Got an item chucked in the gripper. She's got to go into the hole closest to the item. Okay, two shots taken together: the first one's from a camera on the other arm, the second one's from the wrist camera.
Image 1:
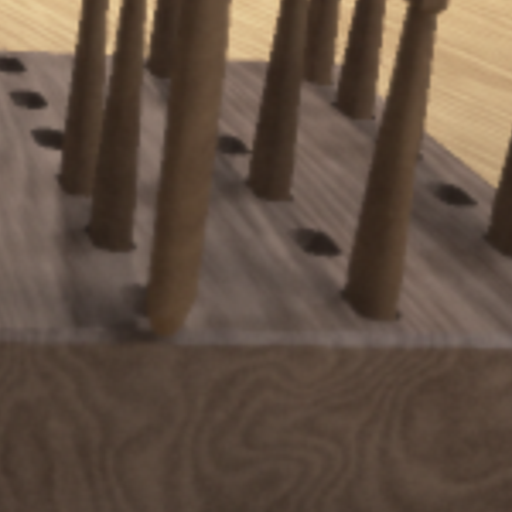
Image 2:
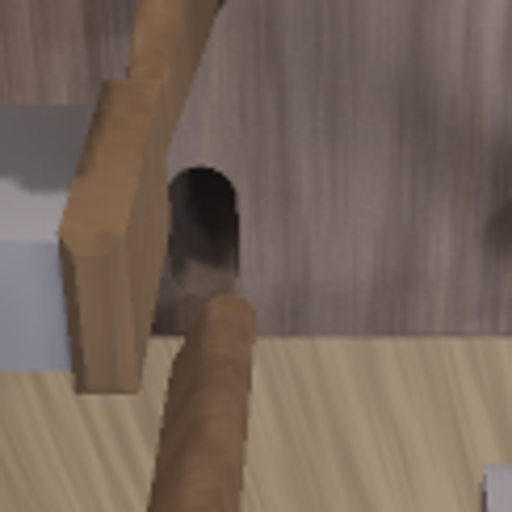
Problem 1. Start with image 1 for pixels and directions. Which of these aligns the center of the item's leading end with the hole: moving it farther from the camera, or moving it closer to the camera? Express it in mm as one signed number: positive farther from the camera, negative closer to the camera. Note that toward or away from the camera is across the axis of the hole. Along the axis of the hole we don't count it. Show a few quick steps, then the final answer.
Image 1: leading end at [168, 326], hole at [147, 301]
Image 2: leading end at [215, 327], hole at [203, 233]
Let g be the gap along the axis, d the offset away from image 1's camera, and s the offset to the right in image 1
s ≈ 3.7 mm
In image 1 it looks -3.5 mm out along the axis: 0.94 g + 0.35 d = -3.5
In image 2 it looks 9.7 mm out along the axis: 0.44 g - 0.89 d + 0.07 s = 9.7
Solving: g = 0.2 mm, d = -10.5 mm
Answer: 10.5

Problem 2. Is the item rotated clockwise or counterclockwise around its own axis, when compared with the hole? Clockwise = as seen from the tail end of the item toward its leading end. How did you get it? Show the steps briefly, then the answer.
Across its leading end, its midline runs from [156, 324] to [179, 329]
Matched to the hole, that would run from [156, 326] to [179, 326]
So it's rolled about 29° clockwise
Answer: Clockwise
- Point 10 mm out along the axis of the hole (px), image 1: [154, 240]
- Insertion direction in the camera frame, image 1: [-0.08, 0.89, 0.44]
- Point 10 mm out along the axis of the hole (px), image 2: [196, 277]
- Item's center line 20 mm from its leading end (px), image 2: [203, 426]
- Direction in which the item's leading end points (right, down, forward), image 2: [0.00, -0.59, 0.81]
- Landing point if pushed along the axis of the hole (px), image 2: [215, 326]
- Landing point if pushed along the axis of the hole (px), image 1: [168, 327]
